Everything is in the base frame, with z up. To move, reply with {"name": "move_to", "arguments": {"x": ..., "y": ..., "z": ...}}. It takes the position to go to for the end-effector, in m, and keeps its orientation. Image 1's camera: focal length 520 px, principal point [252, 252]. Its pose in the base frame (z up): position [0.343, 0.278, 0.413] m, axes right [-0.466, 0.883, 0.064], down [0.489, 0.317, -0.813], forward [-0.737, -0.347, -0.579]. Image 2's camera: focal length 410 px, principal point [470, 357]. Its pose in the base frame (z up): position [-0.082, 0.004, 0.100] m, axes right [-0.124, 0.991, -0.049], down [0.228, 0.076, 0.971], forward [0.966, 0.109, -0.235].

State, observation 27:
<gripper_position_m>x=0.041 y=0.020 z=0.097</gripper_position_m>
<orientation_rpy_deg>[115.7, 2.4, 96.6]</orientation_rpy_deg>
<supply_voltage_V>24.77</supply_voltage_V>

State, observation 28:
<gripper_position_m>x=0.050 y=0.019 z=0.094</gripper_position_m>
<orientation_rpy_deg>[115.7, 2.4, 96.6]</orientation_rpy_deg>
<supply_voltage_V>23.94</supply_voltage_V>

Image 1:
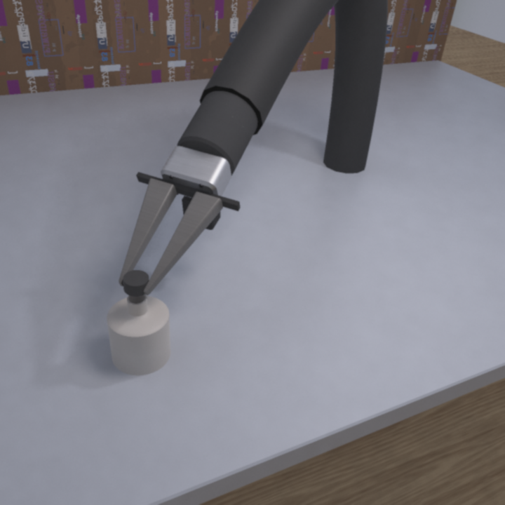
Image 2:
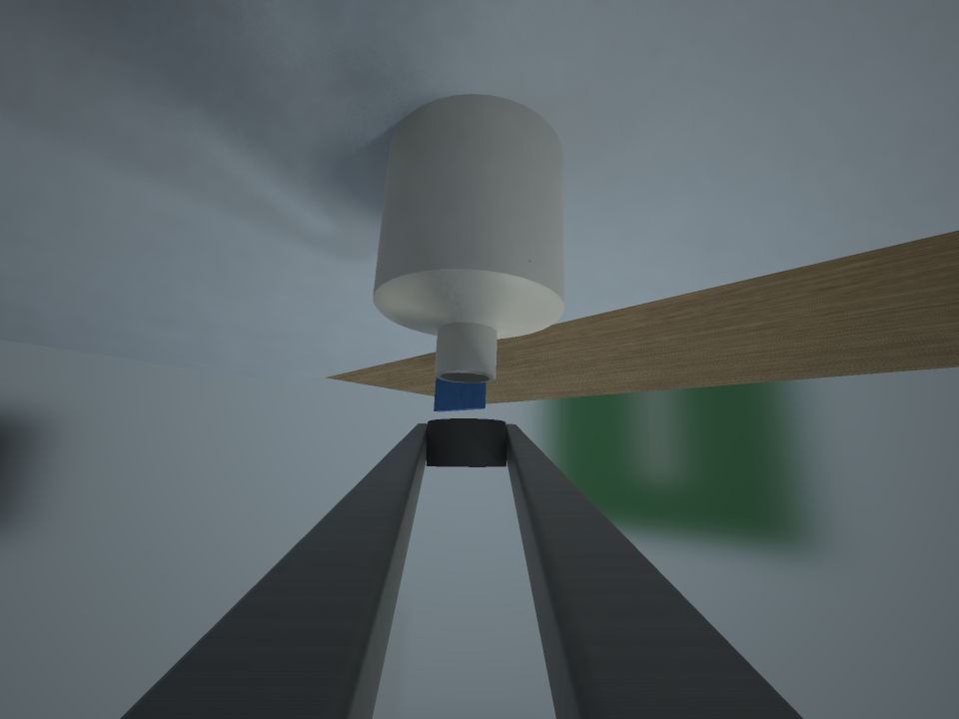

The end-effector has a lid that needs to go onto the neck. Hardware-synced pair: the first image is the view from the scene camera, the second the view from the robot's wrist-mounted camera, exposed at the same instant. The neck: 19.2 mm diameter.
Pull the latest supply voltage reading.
23.94 V

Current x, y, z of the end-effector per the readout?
x=0.050 y=0.019 z=0.094

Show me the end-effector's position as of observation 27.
x=0.041 y=0.020 z=0.097
